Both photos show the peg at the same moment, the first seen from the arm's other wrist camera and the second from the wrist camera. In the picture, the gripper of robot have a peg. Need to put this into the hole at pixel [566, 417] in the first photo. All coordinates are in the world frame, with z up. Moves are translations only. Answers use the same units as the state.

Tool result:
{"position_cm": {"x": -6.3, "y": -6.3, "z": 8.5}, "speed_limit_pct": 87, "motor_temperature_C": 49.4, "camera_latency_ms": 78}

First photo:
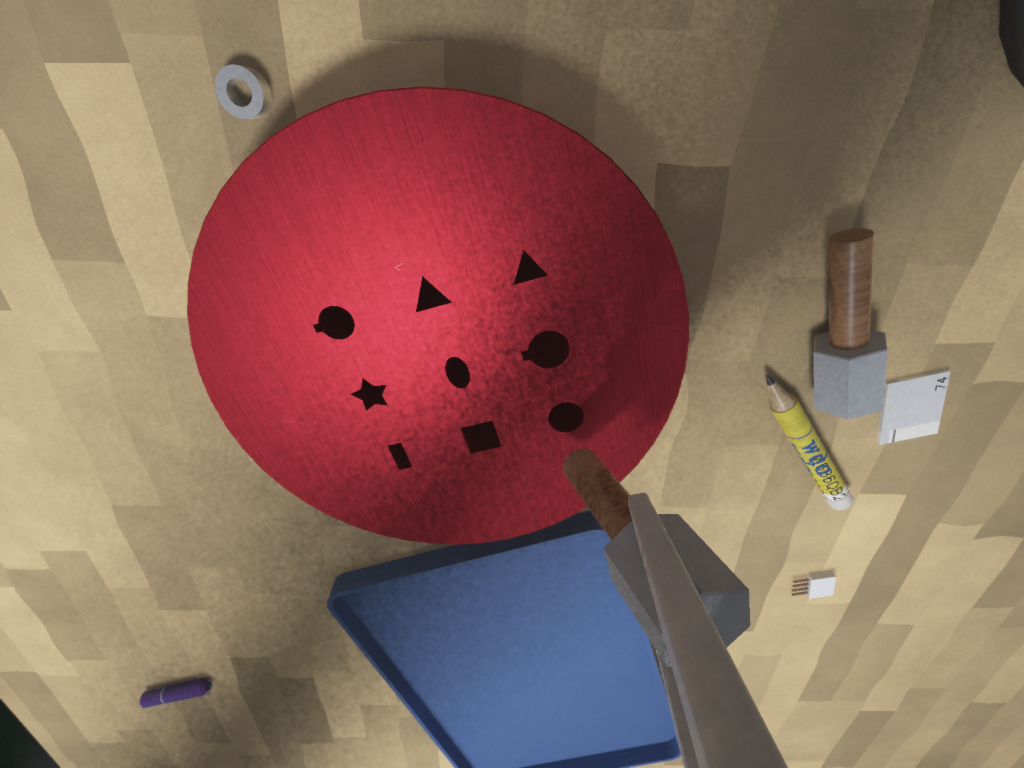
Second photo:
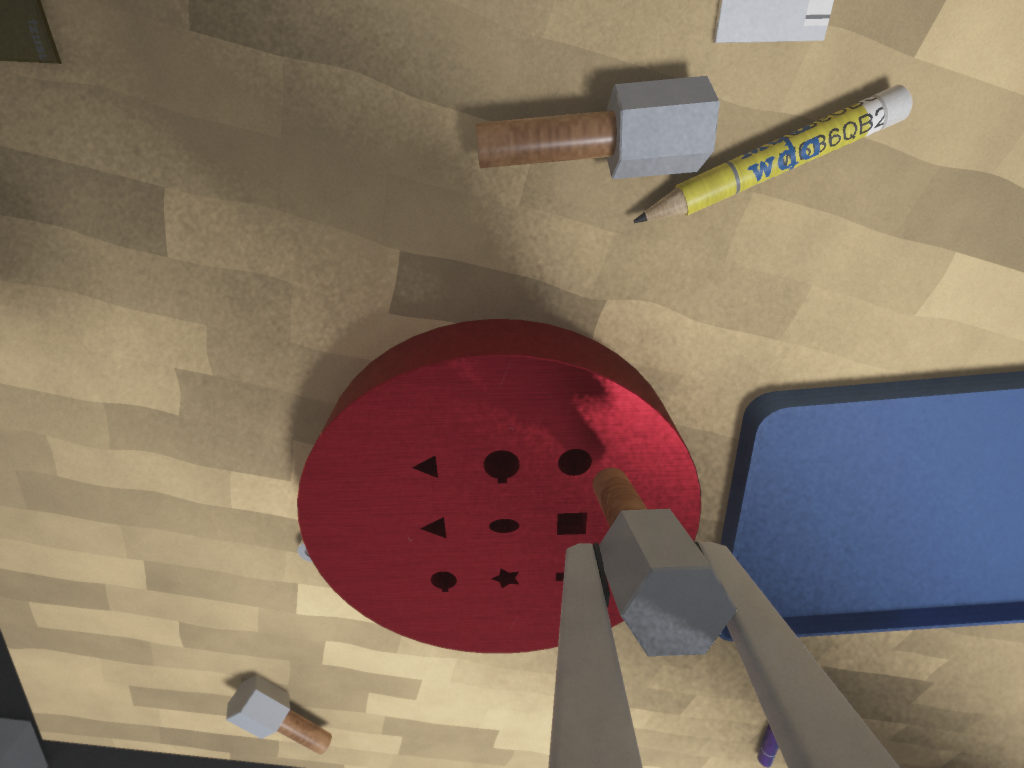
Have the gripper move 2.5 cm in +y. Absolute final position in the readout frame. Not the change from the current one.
{"x": -6.3, "y": -3.8, "z": 8.5}
